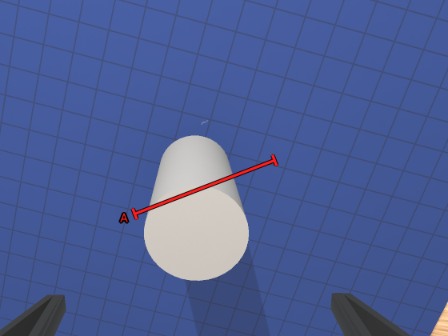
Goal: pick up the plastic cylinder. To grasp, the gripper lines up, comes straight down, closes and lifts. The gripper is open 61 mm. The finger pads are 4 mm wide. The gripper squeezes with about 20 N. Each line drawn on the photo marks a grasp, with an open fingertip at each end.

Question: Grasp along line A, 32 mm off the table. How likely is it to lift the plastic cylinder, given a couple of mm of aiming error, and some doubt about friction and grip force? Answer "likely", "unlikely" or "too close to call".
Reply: likely
